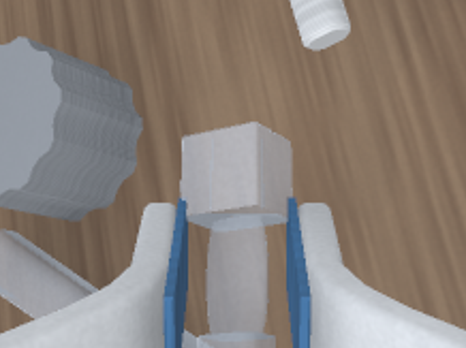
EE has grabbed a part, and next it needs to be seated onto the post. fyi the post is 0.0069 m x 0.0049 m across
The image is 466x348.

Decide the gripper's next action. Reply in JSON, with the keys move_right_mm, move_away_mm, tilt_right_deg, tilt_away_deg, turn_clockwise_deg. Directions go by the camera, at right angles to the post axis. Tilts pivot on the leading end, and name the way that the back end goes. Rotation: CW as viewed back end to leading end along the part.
{"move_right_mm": 15.7, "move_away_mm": -8.7, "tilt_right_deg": 13, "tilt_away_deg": -2, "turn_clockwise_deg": -2}
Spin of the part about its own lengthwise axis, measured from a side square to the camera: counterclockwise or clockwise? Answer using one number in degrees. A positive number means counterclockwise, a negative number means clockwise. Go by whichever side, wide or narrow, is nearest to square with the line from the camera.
32
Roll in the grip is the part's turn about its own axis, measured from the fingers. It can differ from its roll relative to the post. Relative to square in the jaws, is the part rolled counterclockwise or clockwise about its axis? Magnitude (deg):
Counterclockwise, 32°
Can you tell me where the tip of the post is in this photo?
(328, 39)
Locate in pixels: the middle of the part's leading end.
(237, 138)
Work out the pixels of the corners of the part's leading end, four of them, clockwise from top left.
(180, 136), (256, 120), (293, 141), (219, 155)
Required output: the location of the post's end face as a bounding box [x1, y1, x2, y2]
[309, 29, 347, 50]
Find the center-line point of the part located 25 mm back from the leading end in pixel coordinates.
(237, 324)
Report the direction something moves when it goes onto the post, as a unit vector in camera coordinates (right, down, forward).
[-0.22, -0.86, 0.47]
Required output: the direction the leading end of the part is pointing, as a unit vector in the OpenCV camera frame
[0.00, -0.91, 0.42]
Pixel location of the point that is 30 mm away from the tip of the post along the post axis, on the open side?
(397, 255)
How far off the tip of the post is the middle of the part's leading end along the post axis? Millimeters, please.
6.7 mm
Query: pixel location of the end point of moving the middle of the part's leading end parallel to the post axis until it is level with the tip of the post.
(226, 96)
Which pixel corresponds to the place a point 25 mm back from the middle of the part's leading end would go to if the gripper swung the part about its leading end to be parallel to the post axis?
(281, 316)
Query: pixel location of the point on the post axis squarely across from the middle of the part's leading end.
(342, 83)
